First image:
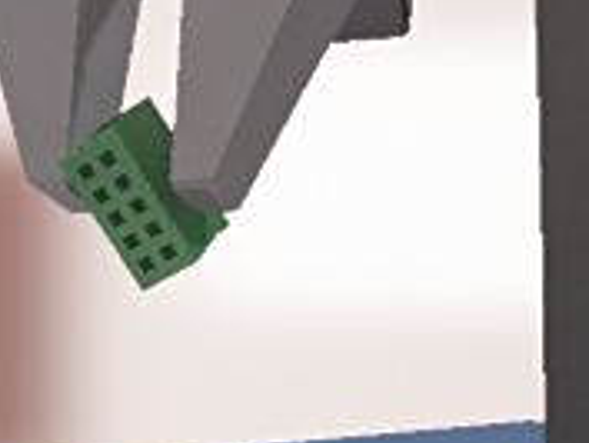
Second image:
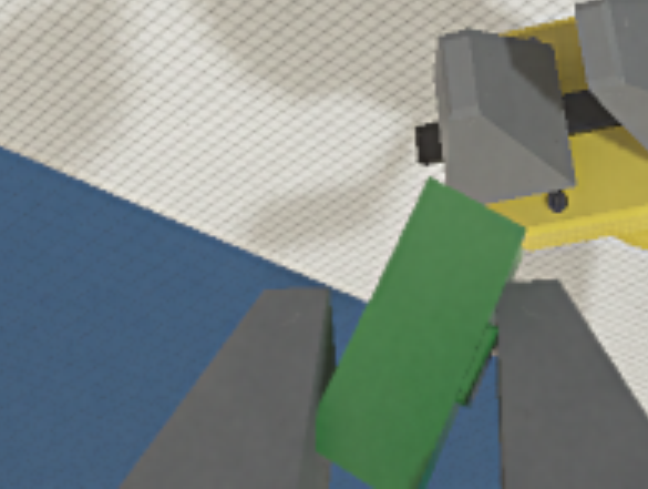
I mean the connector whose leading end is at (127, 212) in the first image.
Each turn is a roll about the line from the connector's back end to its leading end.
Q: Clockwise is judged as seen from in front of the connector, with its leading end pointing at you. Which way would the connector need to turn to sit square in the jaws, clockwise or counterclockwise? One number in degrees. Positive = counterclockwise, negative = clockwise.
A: -28

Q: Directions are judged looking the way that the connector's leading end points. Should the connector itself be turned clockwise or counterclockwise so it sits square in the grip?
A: Counterclockwise

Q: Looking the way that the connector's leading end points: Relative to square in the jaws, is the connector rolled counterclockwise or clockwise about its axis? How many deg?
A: Clockwise, 28°

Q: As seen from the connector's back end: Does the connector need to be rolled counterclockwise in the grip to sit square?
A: Yes
